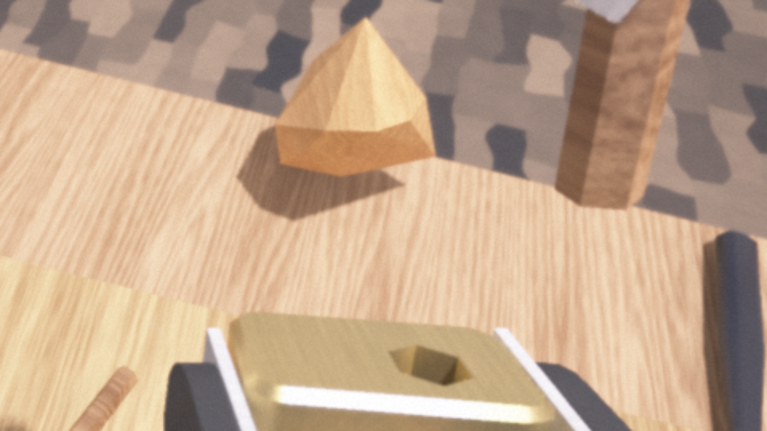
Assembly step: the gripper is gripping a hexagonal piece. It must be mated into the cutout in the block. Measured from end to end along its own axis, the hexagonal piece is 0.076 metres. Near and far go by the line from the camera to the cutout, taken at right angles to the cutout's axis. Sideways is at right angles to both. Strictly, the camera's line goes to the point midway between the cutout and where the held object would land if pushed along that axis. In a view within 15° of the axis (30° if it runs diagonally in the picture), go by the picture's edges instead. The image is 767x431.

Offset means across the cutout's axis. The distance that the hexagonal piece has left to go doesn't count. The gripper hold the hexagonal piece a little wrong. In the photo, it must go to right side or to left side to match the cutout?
Left side

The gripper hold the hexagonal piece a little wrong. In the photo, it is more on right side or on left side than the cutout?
Right side

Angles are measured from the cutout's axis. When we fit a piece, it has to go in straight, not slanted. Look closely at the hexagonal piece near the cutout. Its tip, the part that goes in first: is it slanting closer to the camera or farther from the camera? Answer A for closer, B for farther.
B

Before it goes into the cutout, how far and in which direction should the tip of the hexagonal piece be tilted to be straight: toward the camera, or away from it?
12° toward the camera

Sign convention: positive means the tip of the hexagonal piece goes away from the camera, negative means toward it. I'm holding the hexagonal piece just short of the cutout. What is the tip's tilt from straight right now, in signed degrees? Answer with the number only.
12

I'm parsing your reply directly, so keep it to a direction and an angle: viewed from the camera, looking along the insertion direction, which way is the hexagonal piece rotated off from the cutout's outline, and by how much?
counterclockwise 13°

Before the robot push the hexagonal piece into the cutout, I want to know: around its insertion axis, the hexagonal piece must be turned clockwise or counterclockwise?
Clockwise

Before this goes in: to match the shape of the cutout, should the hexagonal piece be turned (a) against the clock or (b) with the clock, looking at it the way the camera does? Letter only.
b

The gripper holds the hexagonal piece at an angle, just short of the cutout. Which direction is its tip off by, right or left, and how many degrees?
Right, 2 degrees

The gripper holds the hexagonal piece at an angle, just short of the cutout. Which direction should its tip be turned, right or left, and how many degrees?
Left, 2 degrees

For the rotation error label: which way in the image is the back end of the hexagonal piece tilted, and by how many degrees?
Left, 2°
